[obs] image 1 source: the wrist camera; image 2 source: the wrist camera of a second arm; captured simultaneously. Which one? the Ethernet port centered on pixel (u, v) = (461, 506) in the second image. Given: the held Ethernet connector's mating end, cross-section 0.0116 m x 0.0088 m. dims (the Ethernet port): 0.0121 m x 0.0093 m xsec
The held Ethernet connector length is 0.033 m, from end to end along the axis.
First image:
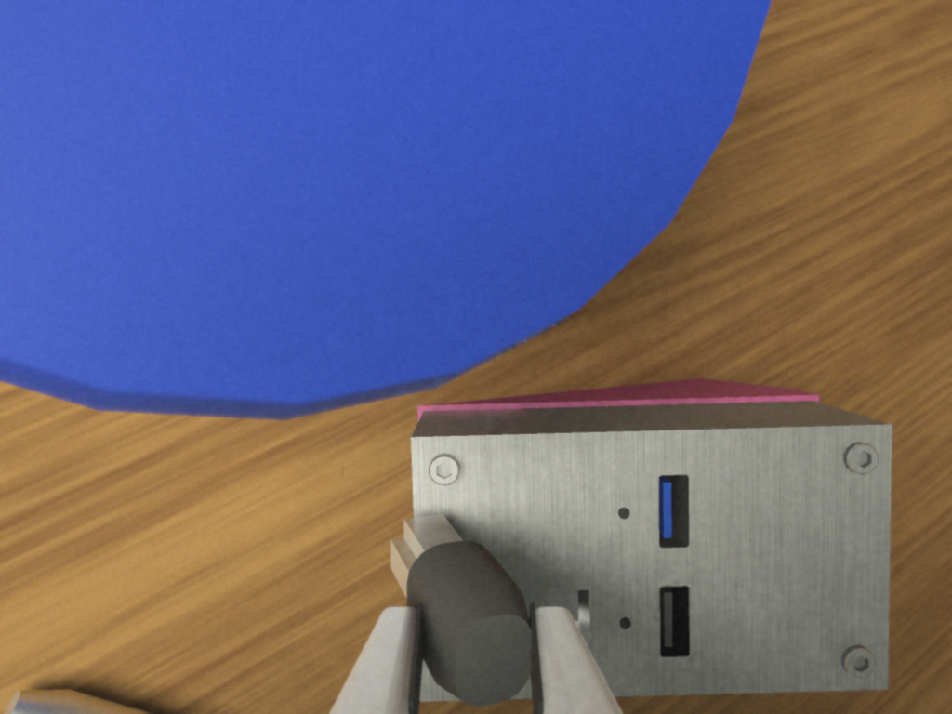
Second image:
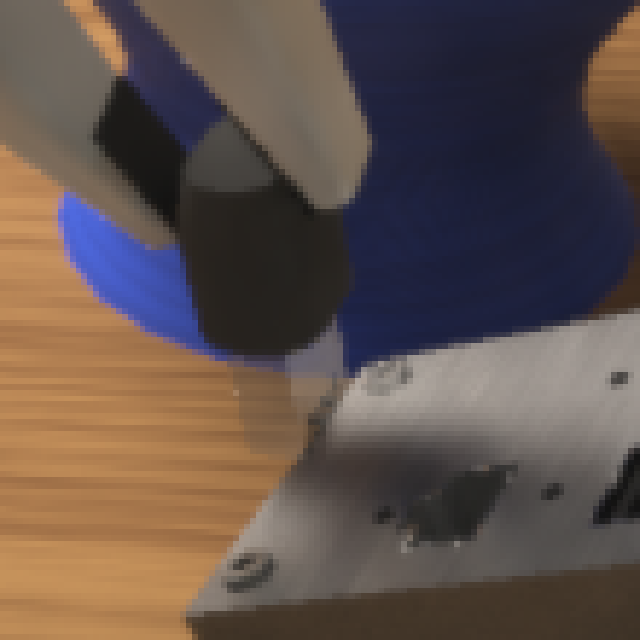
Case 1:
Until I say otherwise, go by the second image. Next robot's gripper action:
Tilt the held Ethernet connector's tail end 11 degrees to the left and 18 degrees away from the viewer, pivoting on its leading end. Move the held Ethernet connector 11.2 mm to the right and 26.6 mm toward the viewer. Then guide it straight in.
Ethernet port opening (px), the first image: [569, 624]
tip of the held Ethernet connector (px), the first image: [422, 548]
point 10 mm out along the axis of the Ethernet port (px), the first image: [576, 651]
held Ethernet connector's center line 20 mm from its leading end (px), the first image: [461, 608]
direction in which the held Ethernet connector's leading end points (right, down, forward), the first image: [-0.34, -0.20, 0.92]
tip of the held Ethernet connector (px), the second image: [299, 422]
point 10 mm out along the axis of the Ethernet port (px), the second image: [422, 416]
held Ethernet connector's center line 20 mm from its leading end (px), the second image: [268, 266]
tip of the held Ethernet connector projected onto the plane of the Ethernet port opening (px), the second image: [313, 452]
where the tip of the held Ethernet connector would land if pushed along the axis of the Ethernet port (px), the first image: [424, 541]
